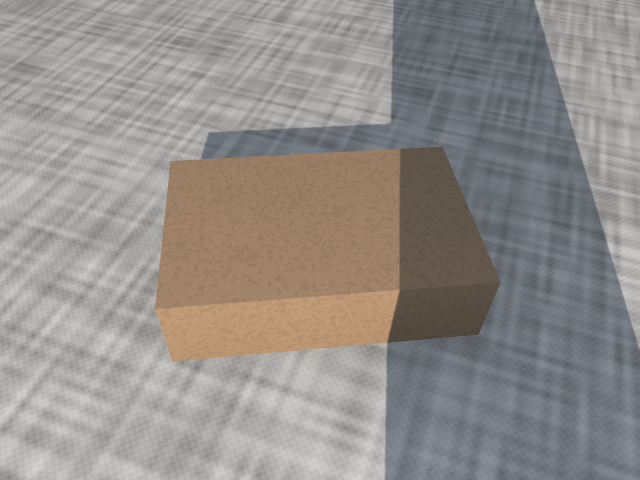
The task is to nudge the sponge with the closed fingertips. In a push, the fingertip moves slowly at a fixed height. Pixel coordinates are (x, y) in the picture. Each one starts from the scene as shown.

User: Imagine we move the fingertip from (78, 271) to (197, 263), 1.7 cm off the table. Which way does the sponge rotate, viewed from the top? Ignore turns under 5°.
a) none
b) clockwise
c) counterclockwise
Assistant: a

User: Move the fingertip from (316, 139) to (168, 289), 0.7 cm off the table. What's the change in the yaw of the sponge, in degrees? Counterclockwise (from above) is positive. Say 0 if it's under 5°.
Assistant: 37

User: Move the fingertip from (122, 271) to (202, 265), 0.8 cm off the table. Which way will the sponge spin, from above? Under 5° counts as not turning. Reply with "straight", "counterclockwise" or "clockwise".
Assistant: straight

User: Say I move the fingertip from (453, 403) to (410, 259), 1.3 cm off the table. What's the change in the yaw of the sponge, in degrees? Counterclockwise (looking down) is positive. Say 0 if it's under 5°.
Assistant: 25

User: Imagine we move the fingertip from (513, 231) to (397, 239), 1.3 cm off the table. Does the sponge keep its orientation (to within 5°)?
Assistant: Yes.

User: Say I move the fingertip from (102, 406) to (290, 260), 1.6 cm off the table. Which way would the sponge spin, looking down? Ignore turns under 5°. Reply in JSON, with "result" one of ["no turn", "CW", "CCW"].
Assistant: {"result": "CW"}

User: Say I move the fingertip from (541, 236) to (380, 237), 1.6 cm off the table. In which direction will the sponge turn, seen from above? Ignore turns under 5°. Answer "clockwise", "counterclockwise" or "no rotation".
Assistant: no rotation
